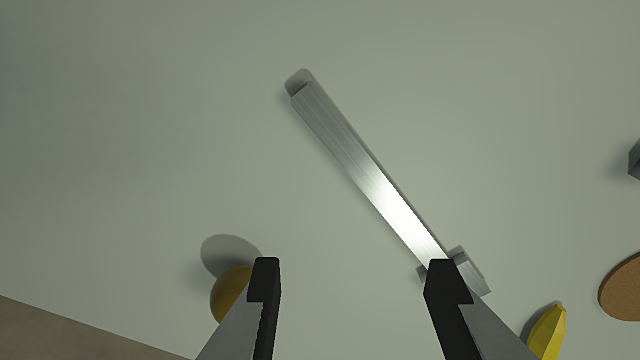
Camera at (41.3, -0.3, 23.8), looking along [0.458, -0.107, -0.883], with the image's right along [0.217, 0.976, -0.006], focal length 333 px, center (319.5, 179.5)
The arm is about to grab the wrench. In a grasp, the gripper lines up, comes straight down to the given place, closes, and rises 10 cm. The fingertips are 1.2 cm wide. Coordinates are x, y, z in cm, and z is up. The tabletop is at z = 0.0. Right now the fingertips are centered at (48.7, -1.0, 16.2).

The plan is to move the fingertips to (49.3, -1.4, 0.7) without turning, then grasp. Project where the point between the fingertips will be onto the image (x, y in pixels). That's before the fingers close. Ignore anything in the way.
(330, 128)

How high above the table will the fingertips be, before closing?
0.7 cm

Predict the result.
It swings in the fingers, since they grip too far from its center of mass.
